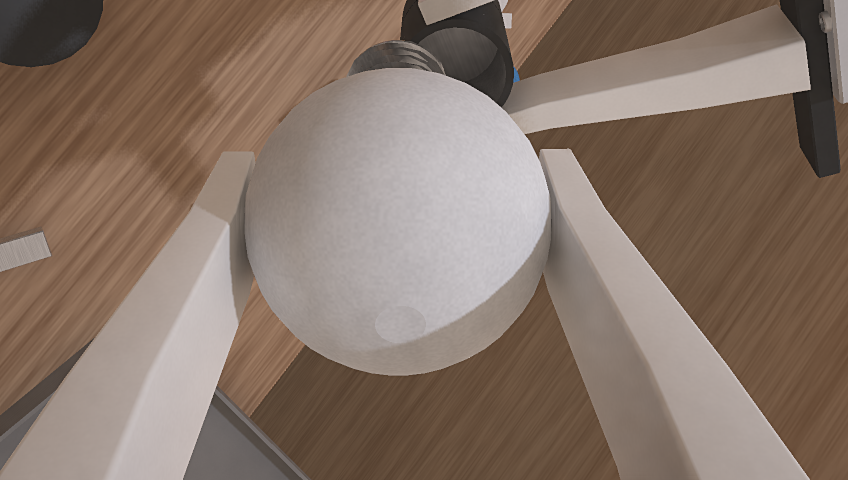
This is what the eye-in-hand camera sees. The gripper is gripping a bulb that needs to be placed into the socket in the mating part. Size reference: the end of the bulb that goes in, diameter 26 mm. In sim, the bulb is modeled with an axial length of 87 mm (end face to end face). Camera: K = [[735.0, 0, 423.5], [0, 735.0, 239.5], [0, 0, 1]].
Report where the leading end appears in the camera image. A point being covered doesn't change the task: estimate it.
x=396, y=87

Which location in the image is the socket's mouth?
x=455, y=77

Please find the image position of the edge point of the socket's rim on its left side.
x=404, y=76

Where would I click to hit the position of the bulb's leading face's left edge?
x=349, y=87

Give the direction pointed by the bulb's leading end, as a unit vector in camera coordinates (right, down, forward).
[-0.04, -0.59, 0.80]

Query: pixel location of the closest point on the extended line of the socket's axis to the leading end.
x=456, y=93

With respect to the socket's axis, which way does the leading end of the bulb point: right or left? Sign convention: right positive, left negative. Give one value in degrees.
-3

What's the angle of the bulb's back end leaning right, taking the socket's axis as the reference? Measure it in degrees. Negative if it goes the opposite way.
+3

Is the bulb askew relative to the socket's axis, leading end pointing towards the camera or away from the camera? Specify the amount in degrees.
0 deg

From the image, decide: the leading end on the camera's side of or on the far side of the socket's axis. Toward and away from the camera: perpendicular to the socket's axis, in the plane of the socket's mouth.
Camera's side

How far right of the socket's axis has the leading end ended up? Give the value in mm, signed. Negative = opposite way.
-15
